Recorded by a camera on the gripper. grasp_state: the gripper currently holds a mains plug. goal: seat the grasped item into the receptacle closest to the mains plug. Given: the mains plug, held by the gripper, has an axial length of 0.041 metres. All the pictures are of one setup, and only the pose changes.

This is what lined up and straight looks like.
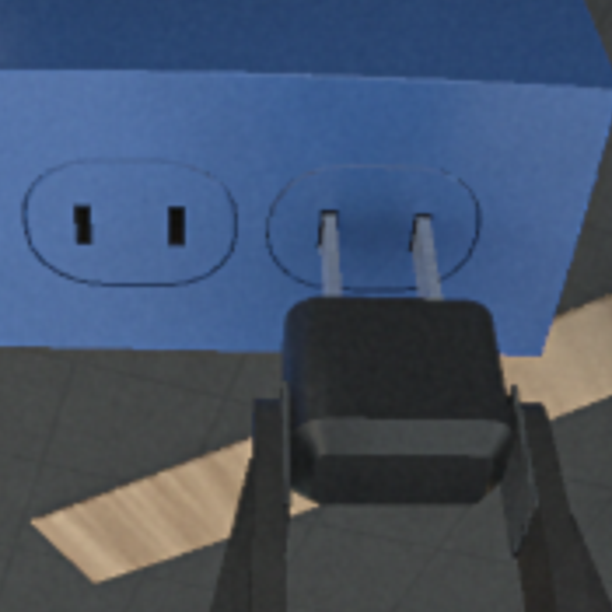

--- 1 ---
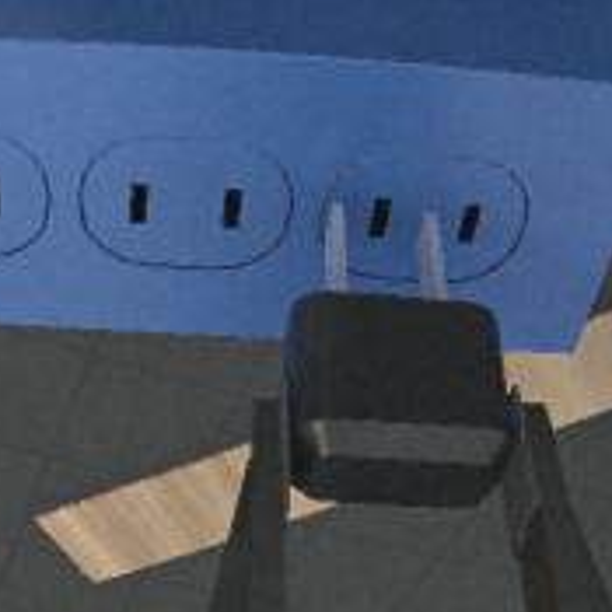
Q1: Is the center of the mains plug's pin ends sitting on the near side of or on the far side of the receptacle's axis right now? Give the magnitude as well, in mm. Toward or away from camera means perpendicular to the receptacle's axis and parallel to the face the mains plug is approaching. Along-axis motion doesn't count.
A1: Near side, 3.6 mm
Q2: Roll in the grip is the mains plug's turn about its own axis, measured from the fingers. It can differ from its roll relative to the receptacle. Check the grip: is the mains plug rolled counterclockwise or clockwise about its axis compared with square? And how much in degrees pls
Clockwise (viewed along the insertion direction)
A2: Clockwise, 3.5°
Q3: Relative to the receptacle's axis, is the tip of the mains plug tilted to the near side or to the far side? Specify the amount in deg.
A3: Near side, 4.0°
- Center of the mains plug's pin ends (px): x=380, y=223
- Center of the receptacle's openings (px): x=424, y=221
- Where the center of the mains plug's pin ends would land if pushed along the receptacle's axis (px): x=378, y=208
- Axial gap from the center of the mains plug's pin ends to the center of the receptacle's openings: 3.1 mm

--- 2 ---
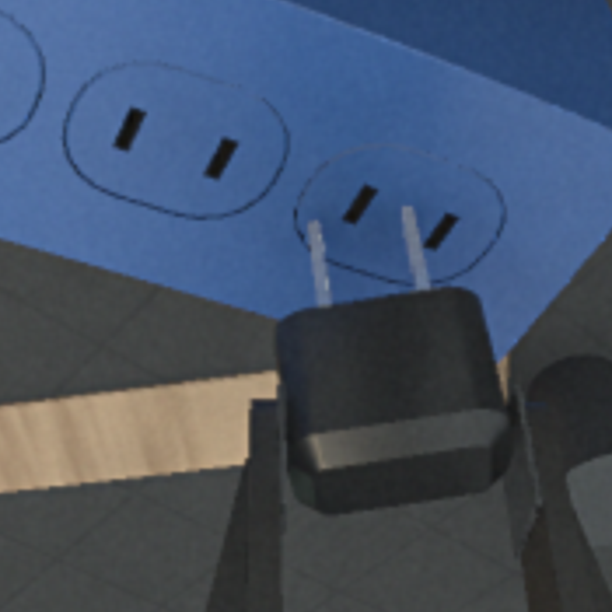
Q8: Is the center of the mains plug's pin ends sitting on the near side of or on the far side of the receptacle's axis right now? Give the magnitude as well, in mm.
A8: Near side, 1.5 mm
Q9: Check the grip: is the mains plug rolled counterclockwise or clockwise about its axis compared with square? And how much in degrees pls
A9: Counterclockwise, 12.1°
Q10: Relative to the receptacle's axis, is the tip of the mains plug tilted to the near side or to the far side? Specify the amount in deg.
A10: Near side, 1.5°
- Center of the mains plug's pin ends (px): x=362, y=228
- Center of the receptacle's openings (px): x=400, y=218
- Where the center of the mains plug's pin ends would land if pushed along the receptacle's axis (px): x=360, y=215
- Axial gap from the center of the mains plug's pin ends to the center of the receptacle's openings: 2.7 mm

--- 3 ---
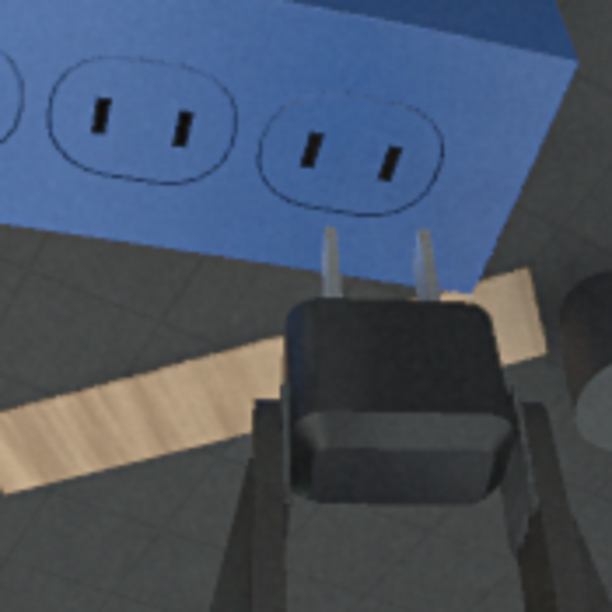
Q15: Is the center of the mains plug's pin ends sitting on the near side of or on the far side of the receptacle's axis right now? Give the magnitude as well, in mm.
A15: Near side, 5.9 mm
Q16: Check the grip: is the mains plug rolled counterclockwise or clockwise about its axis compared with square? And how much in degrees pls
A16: 0.0°
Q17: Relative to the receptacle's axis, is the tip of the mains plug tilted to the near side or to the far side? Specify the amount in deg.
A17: Far side, 3.2°
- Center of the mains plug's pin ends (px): x=374, y=244
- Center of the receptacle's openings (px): x=351, y=157
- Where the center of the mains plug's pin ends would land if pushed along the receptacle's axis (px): x=360, y=126
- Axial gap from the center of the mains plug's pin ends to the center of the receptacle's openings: 26.9 mm

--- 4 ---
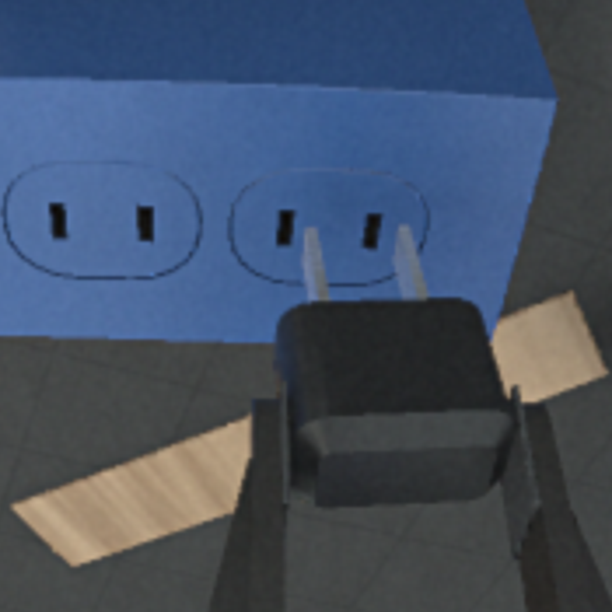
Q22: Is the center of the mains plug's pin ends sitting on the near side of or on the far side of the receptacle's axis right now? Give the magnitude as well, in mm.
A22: Near side, 6.0 mm
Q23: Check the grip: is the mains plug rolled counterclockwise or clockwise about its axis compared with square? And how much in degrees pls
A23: Counterclockwise, 0.1°
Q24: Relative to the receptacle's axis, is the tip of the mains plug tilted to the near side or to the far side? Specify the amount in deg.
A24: Far side, 3.1°
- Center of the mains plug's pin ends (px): x=355, y=243
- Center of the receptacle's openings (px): x=328, y=229
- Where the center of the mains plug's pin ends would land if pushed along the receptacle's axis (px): x=350, y=197
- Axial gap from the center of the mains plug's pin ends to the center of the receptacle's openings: 9.6 mm
